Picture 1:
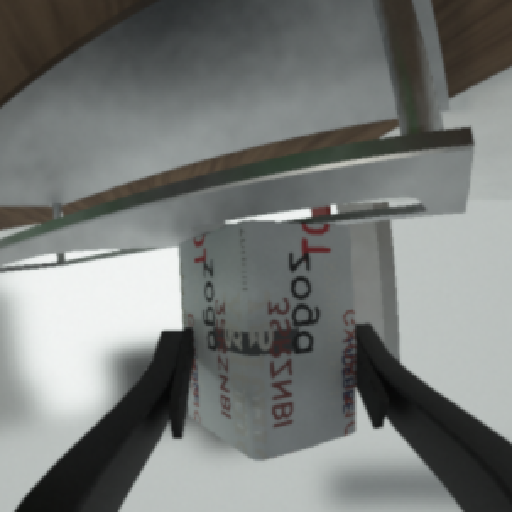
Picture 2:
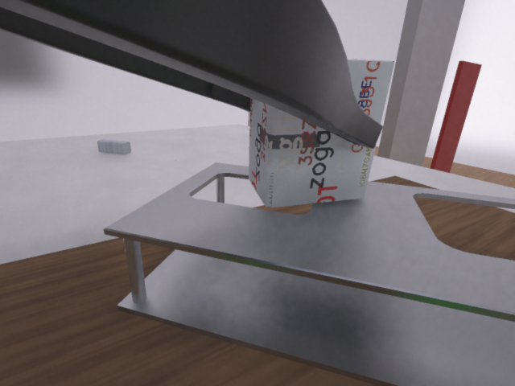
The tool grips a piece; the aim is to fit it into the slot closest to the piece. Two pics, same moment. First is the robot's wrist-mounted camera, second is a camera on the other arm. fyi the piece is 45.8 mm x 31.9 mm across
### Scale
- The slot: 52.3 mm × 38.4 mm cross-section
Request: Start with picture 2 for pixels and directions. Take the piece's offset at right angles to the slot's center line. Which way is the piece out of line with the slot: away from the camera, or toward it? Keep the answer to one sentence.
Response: It is out of line away from the camera.

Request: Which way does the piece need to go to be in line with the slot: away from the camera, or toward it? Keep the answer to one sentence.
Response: It needs to go toward the camera.

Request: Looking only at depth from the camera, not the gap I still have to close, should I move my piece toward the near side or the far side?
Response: Toward the near side.

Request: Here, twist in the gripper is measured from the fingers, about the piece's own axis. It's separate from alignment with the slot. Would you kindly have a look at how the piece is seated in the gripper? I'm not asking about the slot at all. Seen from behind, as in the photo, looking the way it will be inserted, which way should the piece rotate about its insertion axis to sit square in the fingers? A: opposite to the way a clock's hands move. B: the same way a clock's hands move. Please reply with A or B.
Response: A

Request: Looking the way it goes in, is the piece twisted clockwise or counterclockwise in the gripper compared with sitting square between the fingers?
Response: It's twisted clockwise in the gripper.

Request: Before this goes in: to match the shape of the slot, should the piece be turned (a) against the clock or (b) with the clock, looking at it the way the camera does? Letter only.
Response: b

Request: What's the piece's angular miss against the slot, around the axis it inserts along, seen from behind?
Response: 31.9 degrees counterclockwise

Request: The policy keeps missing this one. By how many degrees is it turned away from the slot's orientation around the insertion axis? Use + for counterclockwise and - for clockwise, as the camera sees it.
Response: 31.9°

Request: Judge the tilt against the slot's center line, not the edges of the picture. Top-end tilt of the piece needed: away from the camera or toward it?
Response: The top end needs tilting 4.4° away from the camera.

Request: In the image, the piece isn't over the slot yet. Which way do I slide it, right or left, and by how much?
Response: Left, 21 mm

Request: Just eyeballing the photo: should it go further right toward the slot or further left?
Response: It should go further left.

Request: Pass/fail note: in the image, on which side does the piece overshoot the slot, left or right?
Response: Right
